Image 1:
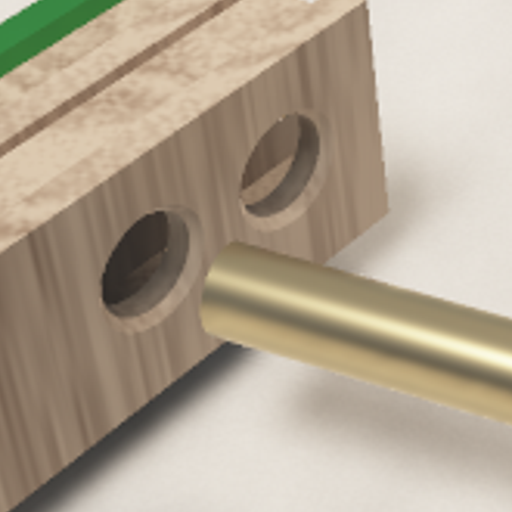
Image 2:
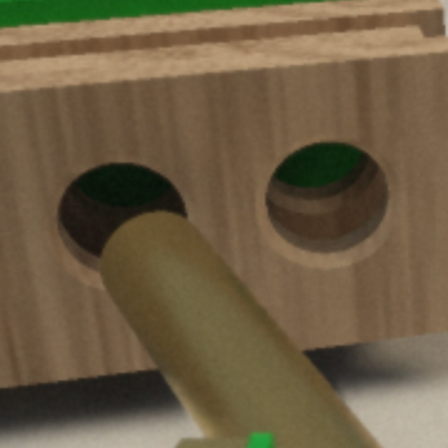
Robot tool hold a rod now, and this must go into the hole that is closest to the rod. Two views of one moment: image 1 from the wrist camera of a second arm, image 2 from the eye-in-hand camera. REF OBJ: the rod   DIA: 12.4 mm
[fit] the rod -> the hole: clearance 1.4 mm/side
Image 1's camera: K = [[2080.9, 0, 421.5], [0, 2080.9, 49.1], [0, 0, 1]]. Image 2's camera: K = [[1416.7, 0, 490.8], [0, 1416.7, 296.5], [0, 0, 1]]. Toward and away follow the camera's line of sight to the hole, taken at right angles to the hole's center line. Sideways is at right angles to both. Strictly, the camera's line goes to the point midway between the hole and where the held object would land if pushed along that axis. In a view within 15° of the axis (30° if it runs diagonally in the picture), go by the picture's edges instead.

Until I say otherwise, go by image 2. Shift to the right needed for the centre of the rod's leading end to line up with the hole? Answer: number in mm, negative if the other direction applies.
-3.5
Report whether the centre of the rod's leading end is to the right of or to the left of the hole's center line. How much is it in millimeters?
Right, 3.5 mm
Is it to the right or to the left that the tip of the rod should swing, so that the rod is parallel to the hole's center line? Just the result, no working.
Right
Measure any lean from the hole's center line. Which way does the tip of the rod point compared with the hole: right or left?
Left
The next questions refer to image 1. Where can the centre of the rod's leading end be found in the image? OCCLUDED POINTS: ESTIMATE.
(225, 288)
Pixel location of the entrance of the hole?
(153, 269)
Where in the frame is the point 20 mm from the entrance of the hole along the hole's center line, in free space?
(262, 337)
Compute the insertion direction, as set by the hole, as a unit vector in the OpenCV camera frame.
[-0.75, -0.36, 0.56]
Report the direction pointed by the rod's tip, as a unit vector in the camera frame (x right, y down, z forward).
[-0.91, -0.21, 0.37]
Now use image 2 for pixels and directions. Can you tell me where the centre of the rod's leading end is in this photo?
(154, 261)
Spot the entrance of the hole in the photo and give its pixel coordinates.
(122, 225)
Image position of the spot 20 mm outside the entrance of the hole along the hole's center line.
(121, 306)
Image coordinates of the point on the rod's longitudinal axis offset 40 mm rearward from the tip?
(288, 440)
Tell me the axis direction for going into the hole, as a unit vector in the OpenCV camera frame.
[-0.22, -0.48, 0.85]
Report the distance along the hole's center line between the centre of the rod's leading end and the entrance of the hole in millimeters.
9.7 mm
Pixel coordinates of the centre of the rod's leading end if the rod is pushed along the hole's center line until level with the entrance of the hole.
(152, 224)
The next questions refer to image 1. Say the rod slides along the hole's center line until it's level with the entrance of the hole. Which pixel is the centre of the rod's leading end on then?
(173, 256)
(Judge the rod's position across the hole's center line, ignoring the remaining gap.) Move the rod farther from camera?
No
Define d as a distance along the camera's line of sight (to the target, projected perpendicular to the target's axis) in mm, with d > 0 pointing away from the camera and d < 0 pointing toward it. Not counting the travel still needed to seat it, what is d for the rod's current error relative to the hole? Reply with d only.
2.2
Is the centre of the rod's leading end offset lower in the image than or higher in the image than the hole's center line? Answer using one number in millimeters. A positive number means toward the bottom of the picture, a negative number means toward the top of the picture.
-2.7
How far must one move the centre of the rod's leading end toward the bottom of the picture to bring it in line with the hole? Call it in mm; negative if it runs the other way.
2.7
